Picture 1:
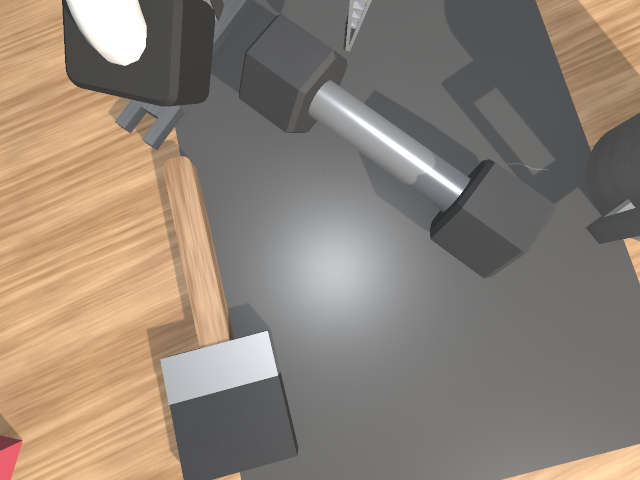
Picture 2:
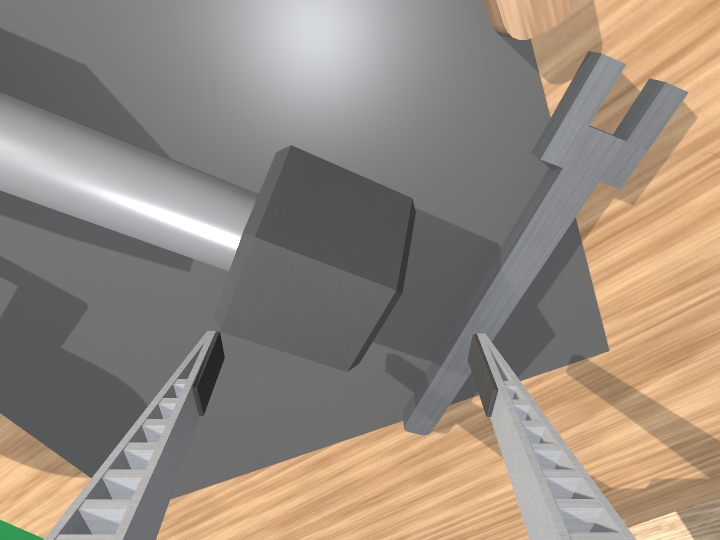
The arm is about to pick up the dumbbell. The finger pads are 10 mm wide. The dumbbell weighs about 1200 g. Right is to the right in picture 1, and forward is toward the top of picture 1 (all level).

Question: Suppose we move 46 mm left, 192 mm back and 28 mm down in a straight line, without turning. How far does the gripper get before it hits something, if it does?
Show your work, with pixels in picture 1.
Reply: Path of the gripper's tip: (283, 27) to (202, 360)
Height above the table: 42 mm to 14 mm
After 13 mm, a finger hits the dumbbell at (340, 61).
Answer: About 13 mm
